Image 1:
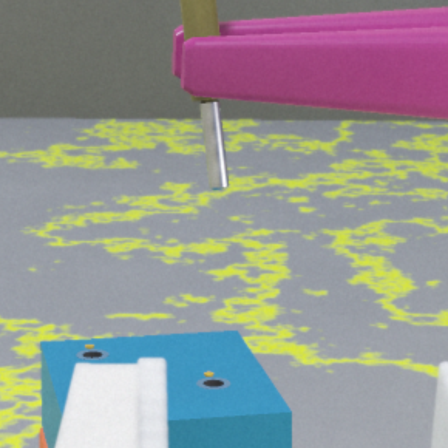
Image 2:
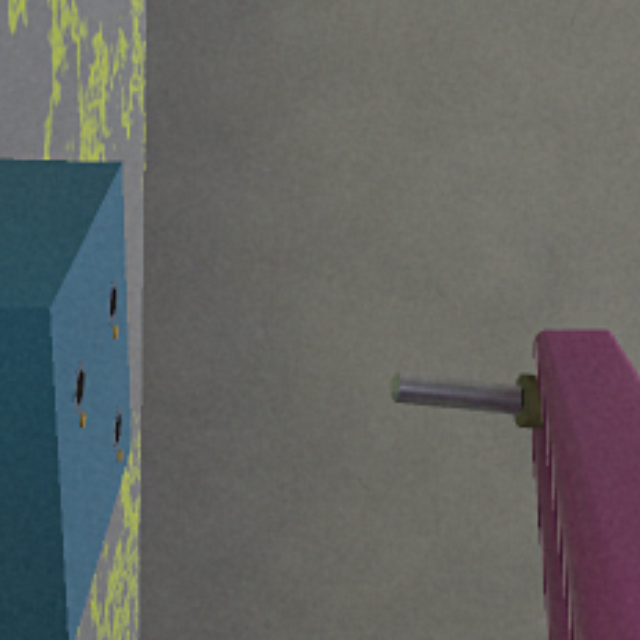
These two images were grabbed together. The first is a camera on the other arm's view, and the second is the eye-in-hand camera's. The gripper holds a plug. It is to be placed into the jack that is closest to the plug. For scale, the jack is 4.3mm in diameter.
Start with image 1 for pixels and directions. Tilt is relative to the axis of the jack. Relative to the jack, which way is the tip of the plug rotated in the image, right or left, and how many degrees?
Right, 7 degrees
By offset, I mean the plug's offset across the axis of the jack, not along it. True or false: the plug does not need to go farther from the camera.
False
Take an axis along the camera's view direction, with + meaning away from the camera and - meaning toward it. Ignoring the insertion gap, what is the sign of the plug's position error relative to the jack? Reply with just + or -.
-
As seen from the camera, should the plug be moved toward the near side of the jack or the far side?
far
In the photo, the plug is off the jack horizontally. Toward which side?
The right side
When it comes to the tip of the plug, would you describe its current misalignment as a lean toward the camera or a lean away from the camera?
Toward
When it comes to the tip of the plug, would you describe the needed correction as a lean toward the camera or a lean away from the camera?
Away
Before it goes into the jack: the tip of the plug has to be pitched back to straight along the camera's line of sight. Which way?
Away from the lens
